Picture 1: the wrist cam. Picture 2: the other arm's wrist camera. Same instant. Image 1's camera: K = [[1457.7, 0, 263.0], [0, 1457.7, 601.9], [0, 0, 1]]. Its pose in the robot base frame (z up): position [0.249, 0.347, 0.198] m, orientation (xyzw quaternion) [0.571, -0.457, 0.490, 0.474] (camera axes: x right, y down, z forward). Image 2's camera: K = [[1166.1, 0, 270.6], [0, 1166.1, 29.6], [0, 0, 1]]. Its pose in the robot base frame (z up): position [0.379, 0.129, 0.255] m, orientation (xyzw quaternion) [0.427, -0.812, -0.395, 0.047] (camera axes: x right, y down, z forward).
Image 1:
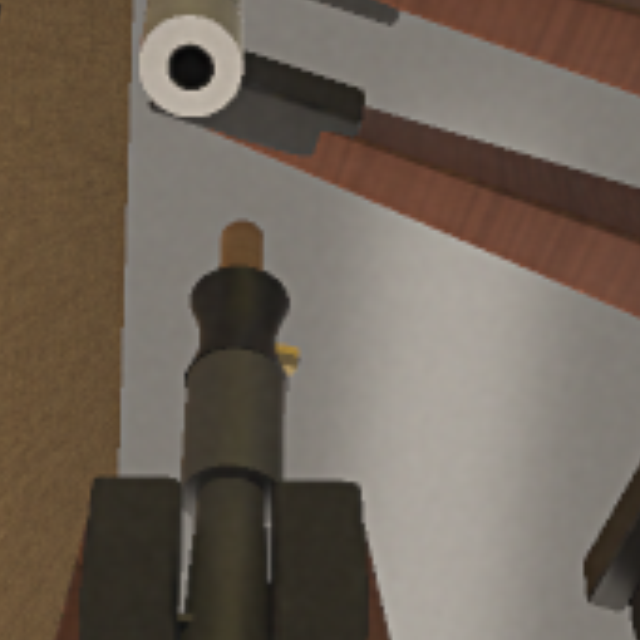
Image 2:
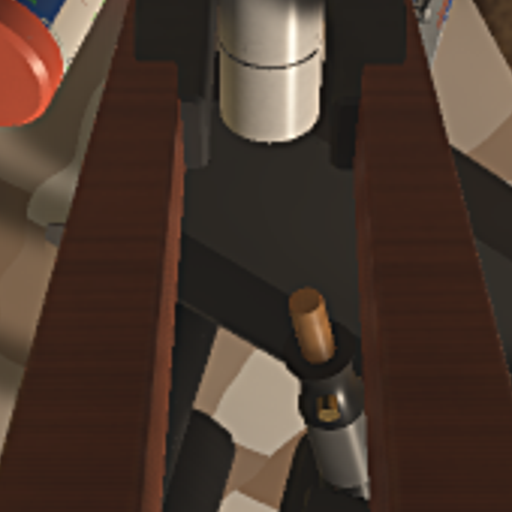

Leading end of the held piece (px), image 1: (242, 236)
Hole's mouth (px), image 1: (190, 67)
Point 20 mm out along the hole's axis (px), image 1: (183, 157)
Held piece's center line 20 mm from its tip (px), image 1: (235, 395)
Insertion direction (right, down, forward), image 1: [-0.01, -0.68, 0.73]
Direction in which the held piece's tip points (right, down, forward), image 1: [0.02, -0.82, 0.57]
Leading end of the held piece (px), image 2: (305, 300)
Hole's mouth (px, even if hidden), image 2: (269, 108)
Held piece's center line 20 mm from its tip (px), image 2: (334, 405)
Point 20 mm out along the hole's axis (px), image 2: (268, 234)
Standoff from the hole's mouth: 23.6 mm
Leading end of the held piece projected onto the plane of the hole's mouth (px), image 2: (311, 153)
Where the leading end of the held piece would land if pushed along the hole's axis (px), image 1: (243, 124)
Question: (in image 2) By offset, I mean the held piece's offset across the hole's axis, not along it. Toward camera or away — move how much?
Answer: 6.7 mm away from the camera.
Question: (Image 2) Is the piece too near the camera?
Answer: Yes
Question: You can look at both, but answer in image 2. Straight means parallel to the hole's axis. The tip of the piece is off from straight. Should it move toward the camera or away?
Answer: toward
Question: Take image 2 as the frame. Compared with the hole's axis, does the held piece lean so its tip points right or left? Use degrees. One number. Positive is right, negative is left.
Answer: -12
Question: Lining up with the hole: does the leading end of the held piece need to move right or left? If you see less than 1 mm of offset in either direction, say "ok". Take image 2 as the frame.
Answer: Left
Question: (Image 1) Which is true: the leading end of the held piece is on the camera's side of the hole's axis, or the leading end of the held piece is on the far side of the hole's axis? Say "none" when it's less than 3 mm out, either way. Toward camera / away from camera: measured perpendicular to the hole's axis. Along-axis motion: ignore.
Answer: Far side
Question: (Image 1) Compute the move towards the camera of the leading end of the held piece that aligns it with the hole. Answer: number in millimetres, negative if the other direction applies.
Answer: 5.7
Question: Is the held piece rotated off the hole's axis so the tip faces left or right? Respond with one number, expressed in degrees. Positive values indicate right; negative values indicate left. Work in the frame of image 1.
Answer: 1
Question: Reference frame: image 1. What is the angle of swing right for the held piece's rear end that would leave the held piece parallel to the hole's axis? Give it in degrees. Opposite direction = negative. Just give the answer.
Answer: 1
